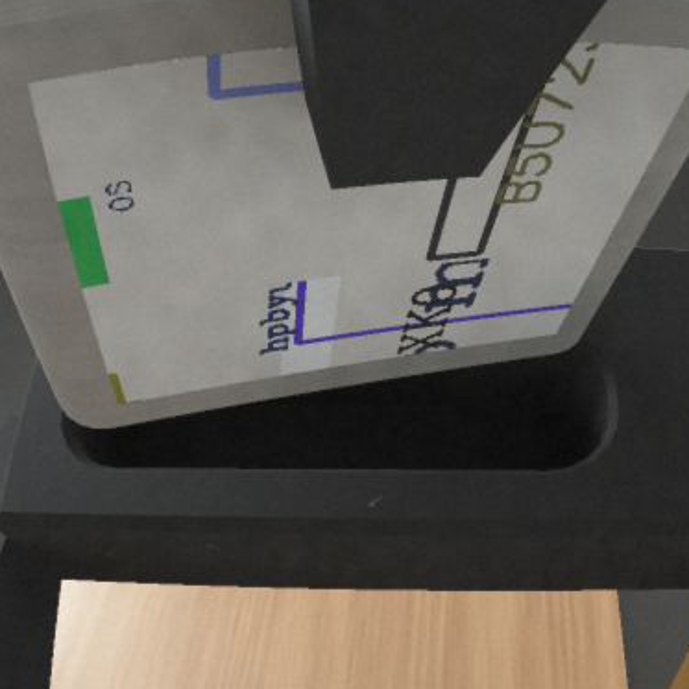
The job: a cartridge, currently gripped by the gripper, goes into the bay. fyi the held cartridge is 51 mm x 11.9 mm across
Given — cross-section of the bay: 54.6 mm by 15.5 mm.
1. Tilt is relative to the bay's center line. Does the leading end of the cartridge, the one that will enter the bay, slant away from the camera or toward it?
away

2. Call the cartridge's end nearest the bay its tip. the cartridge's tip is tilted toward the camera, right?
no

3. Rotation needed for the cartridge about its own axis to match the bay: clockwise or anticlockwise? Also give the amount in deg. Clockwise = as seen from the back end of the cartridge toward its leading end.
clockwise, 17 deg

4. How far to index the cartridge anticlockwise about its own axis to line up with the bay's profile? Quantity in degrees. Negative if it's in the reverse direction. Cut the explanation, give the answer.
-17

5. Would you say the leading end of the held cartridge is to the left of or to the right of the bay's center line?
right

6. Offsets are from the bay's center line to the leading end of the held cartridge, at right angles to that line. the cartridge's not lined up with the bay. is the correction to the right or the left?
to the left

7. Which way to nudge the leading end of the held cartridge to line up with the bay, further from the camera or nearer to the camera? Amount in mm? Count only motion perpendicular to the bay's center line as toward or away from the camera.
nearer, 2.7 mm

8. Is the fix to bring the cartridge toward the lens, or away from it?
Toward the lens, 2.7 mm.

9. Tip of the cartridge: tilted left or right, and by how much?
Left by 10°

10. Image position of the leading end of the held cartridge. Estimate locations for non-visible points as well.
(328, 339)

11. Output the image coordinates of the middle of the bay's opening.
(328, 393)

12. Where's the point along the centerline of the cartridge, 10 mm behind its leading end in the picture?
(337, 273)

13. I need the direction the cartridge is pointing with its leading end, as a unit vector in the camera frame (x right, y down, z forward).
[-0.19, 0.40, 0.90]

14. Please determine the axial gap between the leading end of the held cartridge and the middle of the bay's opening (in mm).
5.0 mm

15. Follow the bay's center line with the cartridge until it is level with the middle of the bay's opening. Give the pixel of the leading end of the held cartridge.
(334, 367)

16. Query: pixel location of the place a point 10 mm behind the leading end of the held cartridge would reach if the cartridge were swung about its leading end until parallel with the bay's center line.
(314, 272)

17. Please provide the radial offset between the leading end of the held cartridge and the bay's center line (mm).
3.0 mm
